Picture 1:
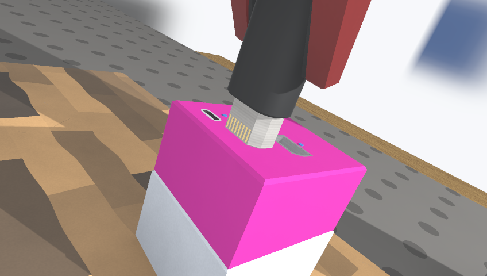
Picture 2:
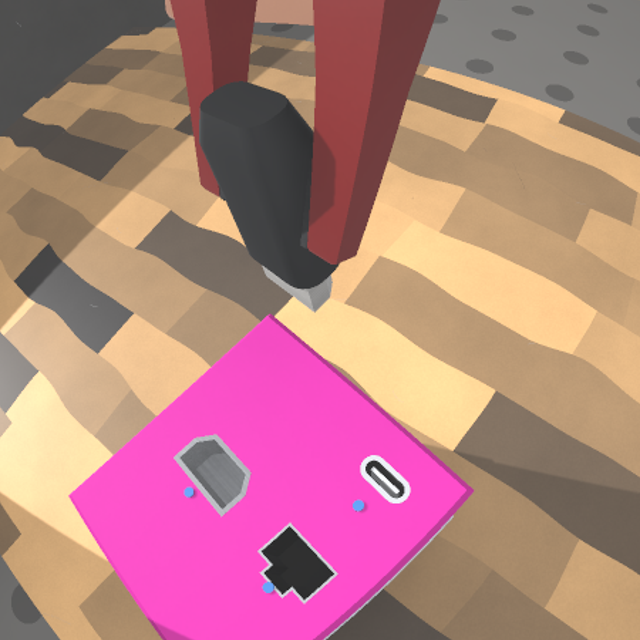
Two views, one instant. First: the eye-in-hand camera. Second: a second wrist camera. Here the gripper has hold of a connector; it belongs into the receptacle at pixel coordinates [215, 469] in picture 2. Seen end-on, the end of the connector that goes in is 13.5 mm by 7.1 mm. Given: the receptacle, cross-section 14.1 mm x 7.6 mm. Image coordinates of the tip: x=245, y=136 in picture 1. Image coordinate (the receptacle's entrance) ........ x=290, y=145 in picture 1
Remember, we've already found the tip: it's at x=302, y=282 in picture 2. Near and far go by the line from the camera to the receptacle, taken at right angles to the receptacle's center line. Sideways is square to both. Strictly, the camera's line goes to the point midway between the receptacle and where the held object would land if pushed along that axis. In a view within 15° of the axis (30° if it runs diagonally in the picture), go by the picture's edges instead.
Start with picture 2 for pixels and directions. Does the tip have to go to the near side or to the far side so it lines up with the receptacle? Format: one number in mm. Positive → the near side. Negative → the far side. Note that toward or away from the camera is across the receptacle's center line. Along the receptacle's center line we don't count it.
20

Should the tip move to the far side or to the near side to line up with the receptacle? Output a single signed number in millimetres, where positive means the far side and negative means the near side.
-20

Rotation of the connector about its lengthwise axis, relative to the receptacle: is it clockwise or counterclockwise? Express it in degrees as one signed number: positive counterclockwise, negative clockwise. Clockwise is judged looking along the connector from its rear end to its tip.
0

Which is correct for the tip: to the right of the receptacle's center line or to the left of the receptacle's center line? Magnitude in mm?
Right, 33 mm

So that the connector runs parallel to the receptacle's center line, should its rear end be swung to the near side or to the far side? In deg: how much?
0°
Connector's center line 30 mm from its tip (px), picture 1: x=289, y=18
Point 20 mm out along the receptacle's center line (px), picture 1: x=311, y=96
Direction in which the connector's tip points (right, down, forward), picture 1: [-0.32, 0.88, 0.36]
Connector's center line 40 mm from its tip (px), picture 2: x=246, y=113
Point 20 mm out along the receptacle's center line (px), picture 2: x=173, y=438
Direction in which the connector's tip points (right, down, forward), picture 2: [0.32, 0.48, 0.82]
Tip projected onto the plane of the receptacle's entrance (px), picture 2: x=311, y=310
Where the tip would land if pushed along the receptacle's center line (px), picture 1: x=233, y=169
